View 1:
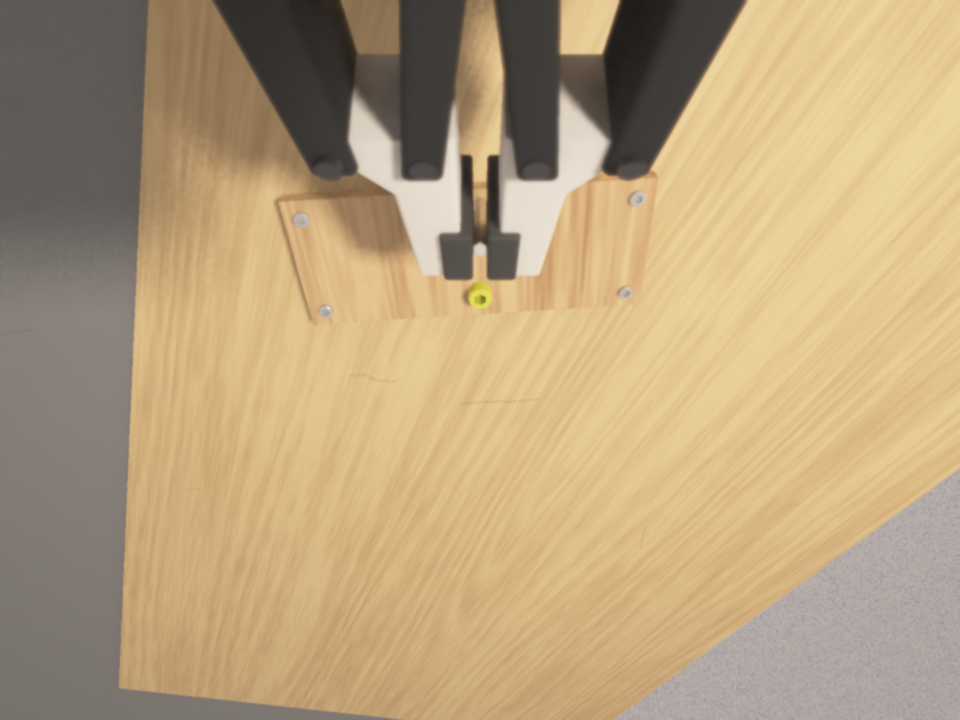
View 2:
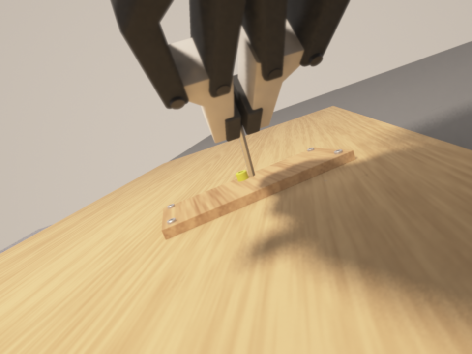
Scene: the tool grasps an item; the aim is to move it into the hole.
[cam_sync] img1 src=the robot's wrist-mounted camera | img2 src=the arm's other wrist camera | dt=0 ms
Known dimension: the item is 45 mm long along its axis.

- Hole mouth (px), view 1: [480, 299]
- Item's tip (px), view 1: [480, 202]
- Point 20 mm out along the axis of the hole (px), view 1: [482, 338]
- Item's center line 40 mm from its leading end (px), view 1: [480, 243]
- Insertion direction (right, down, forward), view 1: [-0.04, -0.64, 0.77]
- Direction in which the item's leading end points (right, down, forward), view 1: [0.00, -0.45, 0.89]
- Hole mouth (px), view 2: [240, 171]
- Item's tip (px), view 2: [252, 175]
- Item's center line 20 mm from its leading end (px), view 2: [242, 138]
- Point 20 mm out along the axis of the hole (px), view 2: [229, 141]
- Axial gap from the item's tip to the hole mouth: 3 mm
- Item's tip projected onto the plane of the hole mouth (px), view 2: [254, 180]
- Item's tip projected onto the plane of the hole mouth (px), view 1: [479, 198]
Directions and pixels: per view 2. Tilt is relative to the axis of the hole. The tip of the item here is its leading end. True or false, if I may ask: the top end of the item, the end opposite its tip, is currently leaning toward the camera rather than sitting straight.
True
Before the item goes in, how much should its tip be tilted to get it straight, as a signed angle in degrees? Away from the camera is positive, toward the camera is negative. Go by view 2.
-12°
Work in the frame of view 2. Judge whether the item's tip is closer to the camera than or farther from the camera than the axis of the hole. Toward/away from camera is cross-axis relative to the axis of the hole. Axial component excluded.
Closer
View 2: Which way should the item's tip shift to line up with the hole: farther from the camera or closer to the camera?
Farther
